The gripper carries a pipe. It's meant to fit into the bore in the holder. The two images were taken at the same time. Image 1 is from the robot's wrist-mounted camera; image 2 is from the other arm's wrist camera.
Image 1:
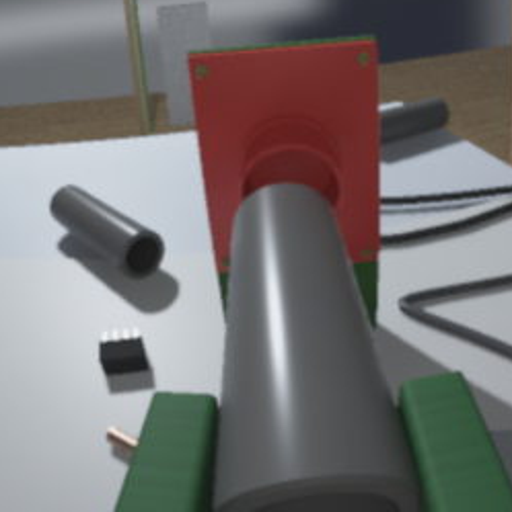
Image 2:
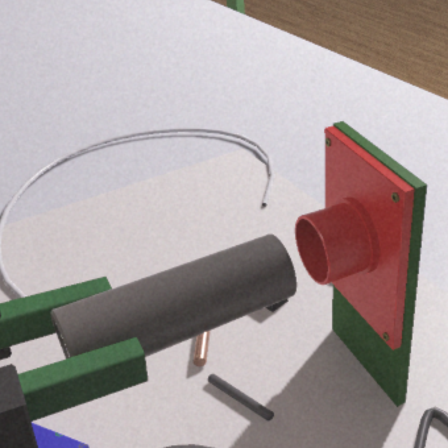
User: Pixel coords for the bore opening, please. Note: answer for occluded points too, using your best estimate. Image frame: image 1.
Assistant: (291, 193)

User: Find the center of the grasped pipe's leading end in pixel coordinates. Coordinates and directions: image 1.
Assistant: (284, 228)

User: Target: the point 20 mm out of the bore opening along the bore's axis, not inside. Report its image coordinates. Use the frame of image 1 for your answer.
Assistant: (292, 222)

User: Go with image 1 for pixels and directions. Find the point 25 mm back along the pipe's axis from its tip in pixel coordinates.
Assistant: (290, 274)

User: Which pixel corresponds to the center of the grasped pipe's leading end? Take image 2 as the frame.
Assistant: (279, 265)

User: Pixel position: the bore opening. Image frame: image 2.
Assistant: (311, 250)

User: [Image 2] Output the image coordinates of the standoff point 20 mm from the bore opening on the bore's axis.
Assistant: (274, 263)

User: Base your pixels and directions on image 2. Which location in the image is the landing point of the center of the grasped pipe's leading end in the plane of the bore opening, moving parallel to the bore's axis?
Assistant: (309, 255)

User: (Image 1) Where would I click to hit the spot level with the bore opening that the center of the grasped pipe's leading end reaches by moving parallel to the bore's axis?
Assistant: (284, 205)

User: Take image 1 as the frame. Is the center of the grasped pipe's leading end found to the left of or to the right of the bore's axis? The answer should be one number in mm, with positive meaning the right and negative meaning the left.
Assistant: -2.3

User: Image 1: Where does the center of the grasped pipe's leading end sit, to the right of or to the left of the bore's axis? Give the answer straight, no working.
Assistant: Left

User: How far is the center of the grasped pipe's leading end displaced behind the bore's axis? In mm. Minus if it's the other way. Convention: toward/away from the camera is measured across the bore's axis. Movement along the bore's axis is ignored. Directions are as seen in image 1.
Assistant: 4.7

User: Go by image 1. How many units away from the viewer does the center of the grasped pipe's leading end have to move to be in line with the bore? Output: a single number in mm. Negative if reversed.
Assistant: -4.7

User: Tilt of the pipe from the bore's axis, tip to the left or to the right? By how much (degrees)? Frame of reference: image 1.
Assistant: 3° left

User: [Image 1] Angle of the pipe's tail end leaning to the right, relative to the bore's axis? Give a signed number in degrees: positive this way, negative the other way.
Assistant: 3
